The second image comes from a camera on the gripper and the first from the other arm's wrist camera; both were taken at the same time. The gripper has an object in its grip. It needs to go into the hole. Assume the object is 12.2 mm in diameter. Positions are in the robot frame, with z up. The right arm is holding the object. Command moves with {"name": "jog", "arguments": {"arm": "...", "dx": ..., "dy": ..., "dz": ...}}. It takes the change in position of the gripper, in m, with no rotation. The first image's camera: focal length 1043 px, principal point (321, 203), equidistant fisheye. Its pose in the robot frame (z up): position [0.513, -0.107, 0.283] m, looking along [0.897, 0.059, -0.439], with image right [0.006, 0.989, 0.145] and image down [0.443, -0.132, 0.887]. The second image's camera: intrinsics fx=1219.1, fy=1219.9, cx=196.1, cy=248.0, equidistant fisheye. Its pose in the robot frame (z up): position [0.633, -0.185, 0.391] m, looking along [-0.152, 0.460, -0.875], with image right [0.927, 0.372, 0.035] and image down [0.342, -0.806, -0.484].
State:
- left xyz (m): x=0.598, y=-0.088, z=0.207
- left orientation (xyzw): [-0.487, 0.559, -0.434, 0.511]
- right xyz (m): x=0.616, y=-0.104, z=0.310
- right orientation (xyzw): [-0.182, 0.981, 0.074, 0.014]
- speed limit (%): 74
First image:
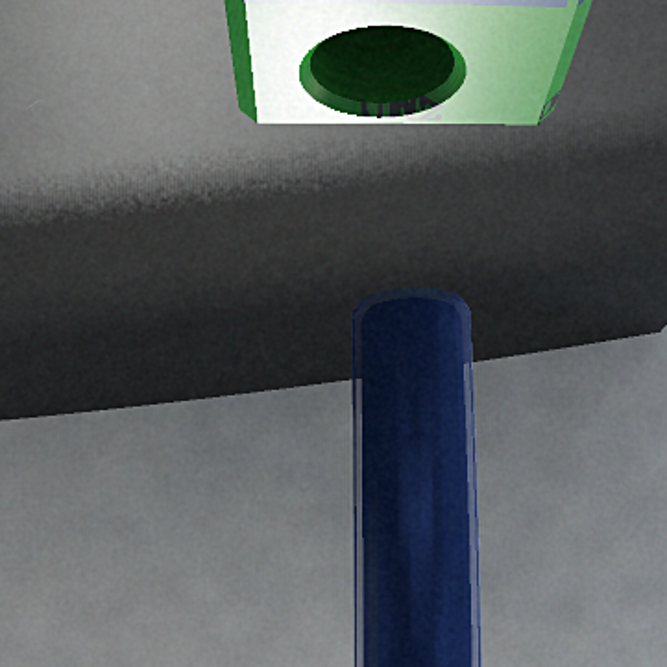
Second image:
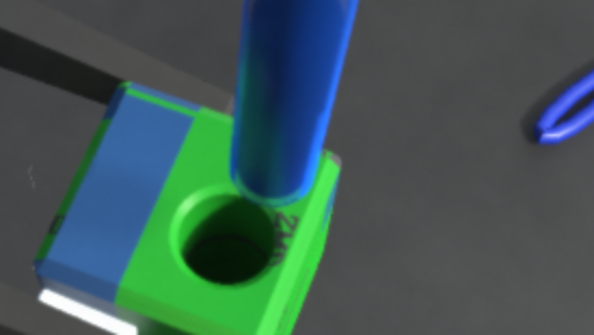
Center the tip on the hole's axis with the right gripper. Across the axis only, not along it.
{"name": "jog", "arguments": {"arm": "right", "dx": -0.006, "dy": -0.003, "dz": 0.000}}
